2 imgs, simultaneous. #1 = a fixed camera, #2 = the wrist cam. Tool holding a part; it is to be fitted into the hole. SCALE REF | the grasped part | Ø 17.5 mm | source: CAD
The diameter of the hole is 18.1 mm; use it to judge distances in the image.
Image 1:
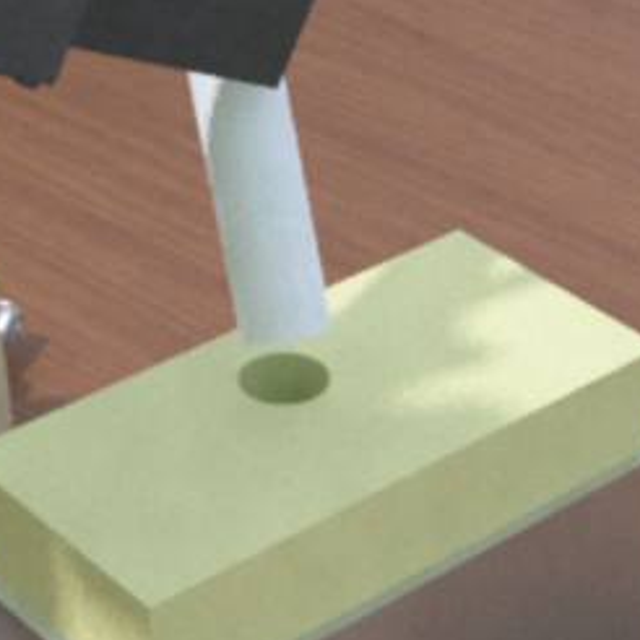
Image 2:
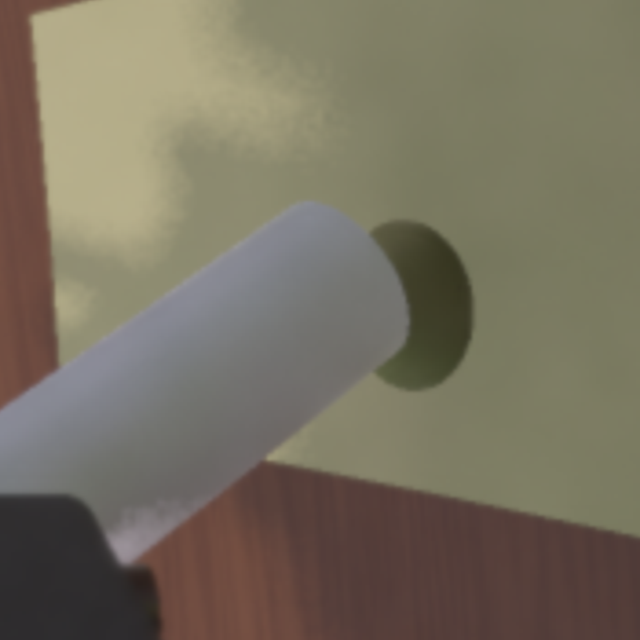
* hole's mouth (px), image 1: (284, 378)
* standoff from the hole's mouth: 13 mm
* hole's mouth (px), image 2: (406, 305)
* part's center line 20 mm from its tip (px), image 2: (196, 389)
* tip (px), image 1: (286, 334)
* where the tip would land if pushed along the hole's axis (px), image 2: (419, 273)
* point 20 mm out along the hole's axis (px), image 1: (283, 291)
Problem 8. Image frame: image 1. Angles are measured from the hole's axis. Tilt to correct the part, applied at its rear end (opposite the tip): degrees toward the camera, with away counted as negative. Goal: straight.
25°
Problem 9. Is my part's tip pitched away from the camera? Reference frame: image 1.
No.
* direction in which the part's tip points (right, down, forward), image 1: [0.19, 0.98, 0.10]
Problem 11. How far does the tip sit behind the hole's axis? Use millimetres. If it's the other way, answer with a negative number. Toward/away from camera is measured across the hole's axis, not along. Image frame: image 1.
-4
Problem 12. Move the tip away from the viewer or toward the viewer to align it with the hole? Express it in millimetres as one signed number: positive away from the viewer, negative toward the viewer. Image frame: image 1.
4
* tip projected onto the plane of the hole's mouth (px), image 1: (287, 389)
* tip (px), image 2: (341, 281)
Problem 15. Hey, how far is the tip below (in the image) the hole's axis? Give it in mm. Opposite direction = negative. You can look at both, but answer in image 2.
-3
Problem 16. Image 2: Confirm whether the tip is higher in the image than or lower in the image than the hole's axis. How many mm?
3 mm higher
